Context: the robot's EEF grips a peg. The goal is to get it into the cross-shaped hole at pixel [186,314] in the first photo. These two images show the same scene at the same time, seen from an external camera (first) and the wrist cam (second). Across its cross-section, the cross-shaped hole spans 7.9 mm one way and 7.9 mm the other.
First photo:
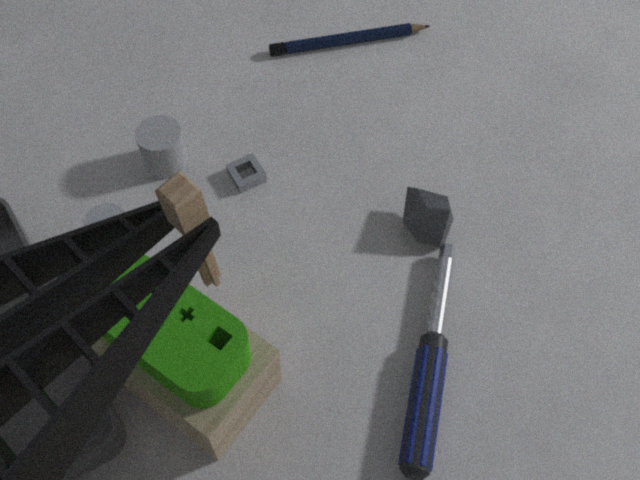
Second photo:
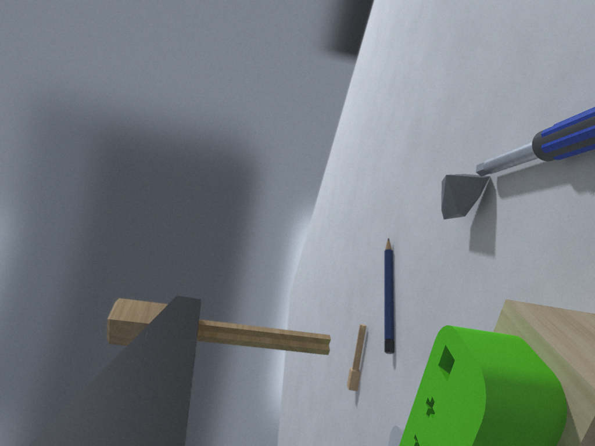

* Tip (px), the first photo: (212, 279)
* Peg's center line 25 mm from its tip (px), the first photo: (202, 253)
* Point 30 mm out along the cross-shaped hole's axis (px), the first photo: (176, 285)
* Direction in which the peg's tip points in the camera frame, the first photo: [0.01, 0.43, 0.90]
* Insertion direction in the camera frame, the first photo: [-0.02, 0.51, 0.86]
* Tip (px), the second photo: (327, 345)
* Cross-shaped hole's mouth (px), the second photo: (430, 407)
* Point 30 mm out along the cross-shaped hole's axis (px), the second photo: (349, 396)
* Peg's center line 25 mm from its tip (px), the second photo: (258, 337)
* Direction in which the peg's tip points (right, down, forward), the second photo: [0.97, 0.16, 0.17]
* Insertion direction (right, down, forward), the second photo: [0.98, 0.17, 0.09]
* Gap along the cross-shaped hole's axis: 40.2 mm
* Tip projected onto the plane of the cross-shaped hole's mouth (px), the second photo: (434, 360)
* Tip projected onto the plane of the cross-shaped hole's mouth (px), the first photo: (222, 319)
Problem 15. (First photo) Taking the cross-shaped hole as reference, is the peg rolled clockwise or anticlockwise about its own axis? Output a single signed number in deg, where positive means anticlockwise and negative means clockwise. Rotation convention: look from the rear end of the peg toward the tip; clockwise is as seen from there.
-9
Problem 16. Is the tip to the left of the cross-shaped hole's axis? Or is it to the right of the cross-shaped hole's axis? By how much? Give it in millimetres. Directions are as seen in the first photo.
14.7 mm right
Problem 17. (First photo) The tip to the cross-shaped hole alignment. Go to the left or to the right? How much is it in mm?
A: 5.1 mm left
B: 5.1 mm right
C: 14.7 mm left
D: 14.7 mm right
C
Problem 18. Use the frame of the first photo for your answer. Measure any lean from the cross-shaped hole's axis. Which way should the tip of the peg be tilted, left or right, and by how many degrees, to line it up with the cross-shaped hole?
Left, 3 degrees
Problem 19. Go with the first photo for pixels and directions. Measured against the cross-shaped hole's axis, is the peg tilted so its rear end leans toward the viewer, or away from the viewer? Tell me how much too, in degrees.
4 degrees toward
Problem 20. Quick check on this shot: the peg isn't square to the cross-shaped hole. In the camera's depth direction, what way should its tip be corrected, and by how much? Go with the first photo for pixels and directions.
Toward the camera, 4°
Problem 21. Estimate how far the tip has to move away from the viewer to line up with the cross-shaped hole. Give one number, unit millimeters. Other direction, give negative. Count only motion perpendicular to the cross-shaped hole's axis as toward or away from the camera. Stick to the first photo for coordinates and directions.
7.6
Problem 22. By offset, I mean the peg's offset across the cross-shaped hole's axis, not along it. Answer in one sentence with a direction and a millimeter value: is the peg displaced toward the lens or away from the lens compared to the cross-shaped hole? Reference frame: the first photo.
It is displaced 7.6 mm toward the lens.
